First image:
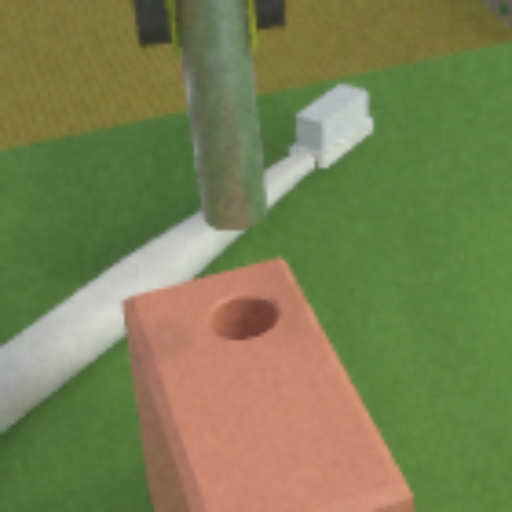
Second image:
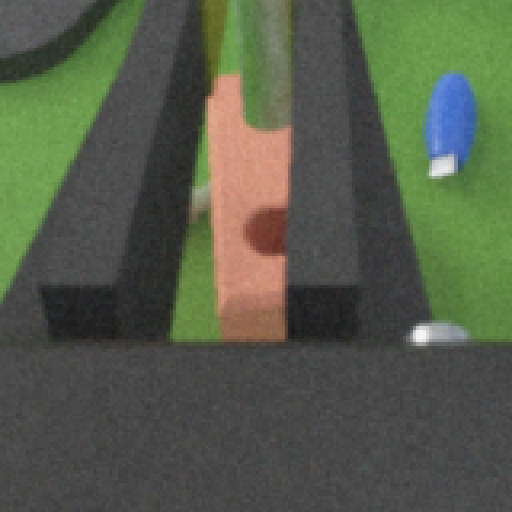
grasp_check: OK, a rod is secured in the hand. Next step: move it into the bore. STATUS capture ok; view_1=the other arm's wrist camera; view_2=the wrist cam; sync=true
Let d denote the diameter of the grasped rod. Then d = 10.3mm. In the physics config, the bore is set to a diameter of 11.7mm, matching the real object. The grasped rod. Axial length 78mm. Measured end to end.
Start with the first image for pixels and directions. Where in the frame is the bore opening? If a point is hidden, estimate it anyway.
(243,315)

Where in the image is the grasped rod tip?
(235,212)

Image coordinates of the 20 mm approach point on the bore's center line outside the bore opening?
(233,216)

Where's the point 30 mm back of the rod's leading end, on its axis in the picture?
(215,45)

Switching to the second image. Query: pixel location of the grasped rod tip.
(270,112)

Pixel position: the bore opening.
(276,229)

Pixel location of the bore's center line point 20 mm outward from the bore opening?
(270,151)

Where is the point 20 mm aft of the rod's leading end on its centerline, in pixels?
(267,20)

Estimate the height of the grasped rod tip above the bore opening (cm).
2.42 cm

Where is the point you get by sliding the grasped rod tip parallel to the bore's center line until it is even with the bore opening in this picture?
(276,207)

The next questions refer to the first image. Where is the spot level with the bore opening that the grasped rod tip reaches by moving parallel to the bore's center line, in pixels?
(247,334)

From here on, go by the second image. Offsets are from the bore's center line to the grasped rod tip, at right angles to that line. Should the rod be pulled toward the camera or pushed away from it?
pulled

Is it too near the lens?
No
